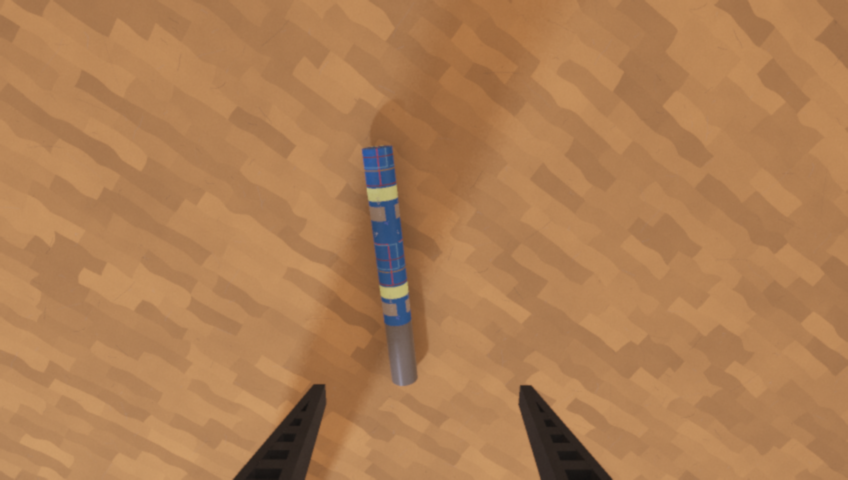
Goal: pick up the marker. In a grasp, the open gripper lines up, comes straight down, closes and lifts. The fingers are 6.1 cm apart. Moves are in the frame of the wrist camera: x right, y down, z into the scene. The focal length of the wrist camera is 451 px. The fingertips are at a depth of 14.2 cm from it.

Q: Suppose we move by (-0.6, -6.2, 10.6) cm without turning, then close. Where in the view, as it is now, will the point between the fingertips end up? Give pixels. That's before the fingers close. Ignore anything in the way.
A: (412, 215)

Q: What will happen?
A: It's held firmly, and lifts cleanly.

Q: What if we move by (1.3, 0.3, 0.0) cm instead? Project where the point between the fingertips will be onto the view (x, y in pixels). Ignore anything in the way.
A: (463, 403)

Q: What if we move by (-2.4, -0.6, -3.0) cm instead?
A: (328, 410)

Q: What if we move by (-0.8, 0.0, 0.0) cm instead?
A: (397, 394)

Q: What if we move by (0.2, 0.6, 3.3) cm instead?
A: (427, 380)

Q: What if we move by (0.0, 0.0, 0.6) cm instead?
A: (422, 388)

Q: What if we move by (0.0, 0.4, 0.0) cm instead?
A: (422, 406)

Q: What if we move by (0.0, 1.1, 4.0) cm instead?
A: (423, 387)
